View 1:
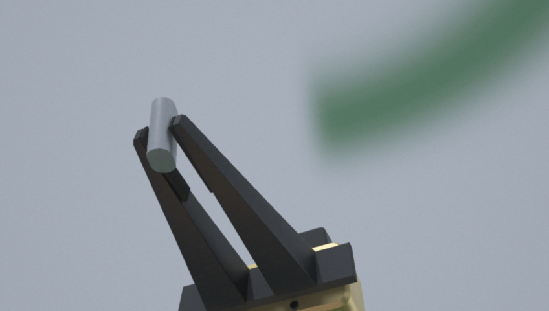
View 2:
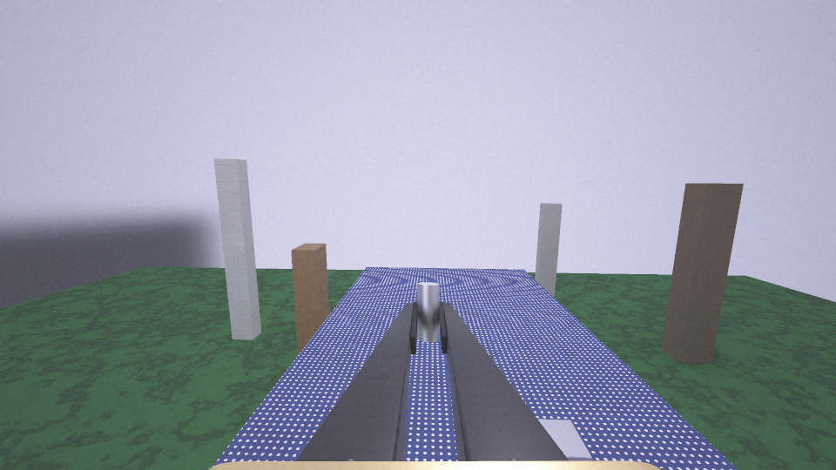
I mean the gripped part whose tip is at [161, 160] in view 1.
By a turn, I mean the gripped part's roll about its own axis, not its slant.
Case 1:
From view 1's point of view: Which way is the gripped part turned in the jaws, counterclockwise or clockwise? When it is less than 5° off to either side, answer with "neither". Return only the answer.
Clockwise

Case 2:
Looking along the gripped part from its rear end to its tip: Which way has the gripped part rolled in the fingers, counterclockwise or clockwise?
Counterclockwise

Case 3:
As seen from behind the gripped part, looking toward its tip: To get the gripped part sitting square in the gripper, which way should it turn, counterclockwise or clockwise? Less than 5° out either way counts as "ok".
Clockwise
